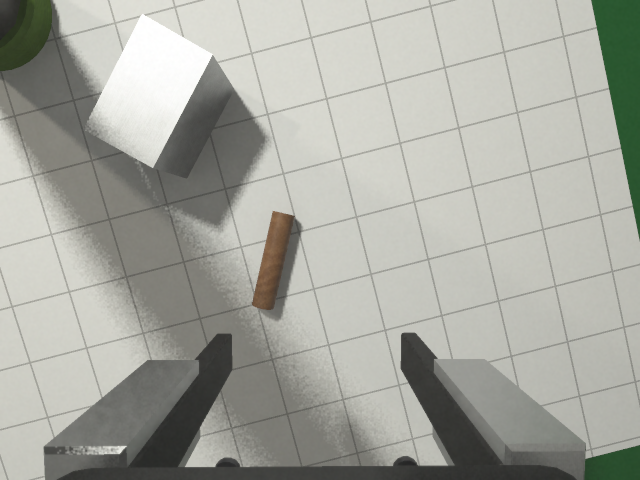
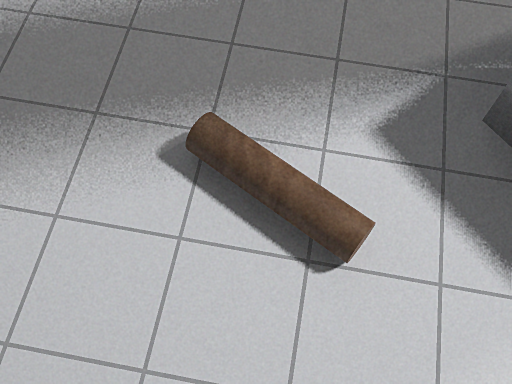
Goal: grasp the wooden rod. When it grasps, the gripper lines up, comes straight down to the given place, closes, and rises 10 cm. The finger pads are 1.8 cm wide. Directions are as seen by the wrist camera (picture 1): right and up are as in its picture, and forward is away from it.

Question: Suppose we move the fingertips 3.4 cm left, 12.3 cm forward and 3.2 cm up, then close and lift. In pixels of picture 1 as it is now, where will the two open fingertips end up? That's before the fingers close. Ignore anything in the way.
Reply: [229, 263] and [323, 263]

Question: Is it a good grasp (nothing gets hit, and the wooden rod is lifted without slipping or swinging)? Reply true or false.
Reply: true

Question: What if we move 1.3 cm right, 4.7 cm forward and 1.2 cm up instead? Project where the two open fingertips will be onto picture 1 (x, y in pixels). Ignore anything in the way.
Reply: [274, 306] and [402, 305]

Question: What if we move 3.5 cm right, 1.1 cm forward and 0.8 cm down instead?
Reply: [310, 359] and [465, 359]

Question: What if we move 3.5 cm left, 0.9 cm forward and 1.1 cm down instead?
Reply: [164, 368] and [323, 367]

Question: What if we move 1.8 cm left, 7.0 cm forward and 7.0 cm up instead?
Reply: [233, 211] and [349, 211]

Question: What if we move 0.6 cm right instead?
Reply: [245, 351] and [412, 350]

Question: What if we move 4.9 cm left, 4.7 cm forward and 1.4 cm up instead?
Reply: [170, 302] and [299, 302]

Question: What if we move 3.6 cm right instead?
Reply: [312, 351] and [478, 350]
